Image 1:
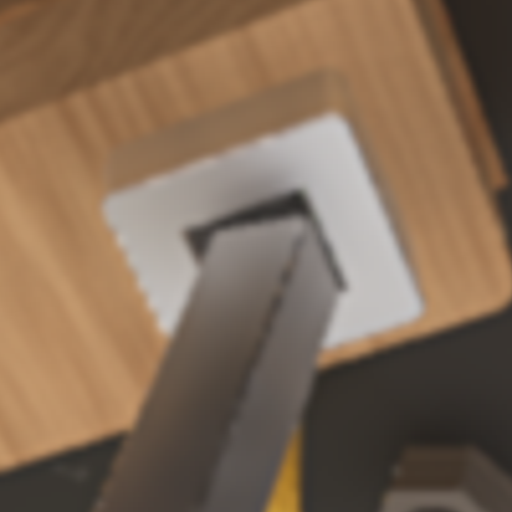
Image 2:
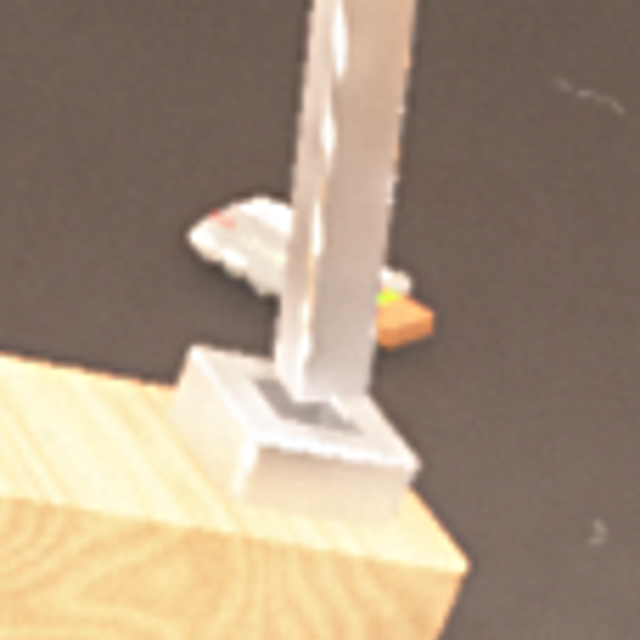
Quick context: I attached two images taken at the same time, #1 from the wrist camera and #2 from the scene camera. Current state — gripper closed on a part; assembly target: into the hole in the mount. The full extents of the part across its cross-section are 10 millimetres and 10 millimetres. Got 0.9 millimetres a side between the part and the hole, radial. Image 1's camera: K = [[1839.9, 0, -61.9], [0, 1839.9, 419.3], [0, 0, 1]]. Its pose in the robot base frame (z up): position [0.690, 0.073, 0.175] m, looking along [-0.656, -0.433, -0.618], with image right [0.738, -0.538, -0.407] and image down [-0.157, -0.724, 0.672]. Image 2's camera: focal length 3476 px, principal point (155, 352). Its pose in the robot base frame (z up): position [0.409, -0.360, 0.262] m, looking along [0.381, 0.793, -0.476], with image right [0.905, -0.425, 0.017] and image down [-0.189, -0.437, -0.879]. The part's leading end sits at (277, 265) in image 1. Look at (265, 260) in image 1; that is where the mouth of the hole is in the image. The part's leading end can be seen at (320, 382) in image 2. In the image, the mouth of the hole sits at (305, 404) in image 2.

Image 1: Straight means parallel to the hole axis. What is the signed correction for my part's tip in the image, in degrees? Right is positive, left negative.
-15°
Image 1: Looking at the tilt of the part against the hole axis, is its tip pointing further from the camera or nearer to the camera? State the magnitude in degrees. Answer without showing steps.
Nearer, 4°
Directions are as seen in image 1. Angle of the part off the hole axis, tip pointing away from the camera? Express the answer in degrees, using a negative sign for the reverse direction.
-4
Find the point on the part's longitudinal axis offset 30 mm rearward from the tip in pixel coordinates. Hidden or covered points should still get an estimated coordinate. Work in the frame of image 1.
(196, 474)
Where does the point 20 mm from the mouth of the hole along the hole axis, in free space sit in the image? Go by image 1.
(271, 381)
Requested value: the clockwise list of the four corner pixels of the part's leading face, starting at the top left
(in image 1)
(211, 232), (309, 215), (342, 299), (246, 313)
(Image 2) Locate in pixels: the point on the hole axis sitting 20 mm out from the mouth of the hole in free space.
(359, 268)
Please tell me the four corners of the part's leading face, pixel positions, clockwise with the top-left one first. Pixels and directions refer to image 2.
(272, 367), (343, 363), (369, 397), (296, 402)
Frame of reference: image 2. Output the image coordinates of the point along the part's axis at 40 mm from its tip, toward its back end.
(353, 95)
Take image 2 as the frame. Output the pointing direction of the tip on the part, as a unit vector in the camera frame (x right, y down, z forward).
[-0.08, 0.90, 0.44]
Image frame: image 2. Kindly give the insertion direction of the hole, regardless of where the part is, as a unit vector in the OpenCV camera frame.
[-0.34, 0.87, 0.35]
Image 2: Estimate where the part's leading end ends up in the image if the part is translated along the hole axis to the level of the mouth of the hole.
(312, 403)
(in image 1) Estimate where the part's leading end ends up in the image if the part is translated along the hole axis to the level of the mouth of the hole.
(276, 248)
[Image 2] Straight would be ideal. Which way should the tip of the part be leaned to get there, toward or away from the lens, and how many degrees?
Toward the lens, 7°
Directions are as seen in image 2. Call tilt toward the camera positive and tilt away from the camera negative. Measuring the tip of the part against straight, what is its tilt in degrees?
-7°
